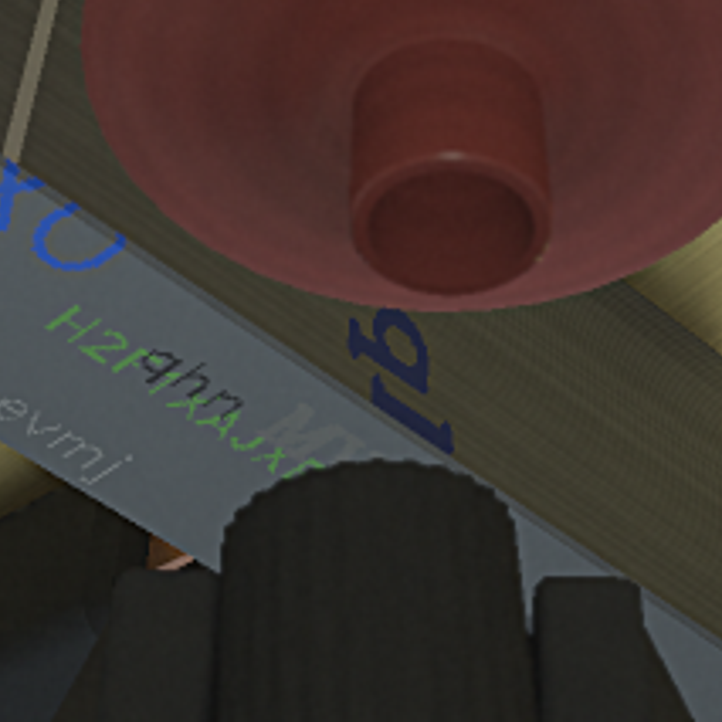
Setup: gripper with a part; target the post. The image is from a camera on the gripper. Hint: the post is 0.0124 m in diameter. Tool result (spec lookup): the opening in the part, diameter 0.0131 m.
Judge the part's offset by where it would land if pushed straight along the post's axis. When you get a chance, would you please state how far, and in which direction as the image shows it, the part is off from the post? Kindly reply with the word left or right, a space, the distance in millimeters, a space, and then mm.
left 5 mm
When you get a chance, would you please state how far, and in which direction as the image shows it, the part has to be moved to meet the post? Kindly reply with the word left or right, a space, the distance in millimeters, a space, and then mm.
right 5 mm
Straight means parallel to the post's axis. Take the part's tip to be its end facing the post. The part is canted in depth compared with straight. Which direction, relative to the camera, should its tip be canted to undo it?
Away from the camera
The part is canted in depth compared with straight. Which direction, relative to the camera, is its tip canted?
Toward the camera
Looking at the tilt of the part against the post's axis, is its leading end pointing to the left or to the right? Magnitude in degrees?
4 degrees left
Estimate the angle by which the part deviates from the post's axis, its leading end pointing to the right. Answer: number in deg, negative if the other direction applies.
-4
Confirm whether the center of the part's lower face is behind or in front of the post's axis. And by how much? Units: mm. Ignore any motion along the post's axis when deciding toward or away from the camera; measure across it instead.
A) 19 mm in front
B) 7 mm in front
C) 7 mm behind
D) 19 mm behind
D
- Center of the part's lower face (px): (368, 543)
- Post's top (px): (450, 229)
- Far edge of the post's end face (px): (450, 298)
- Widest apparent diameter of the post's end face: 205 px
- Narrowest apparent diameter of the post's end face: 142 px
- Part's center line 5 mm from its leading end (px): (372, 631)
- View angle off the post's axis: 50 degrees
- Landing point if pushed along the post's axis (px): (370, 427)
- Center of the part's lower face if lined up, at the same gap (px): (454, 341)
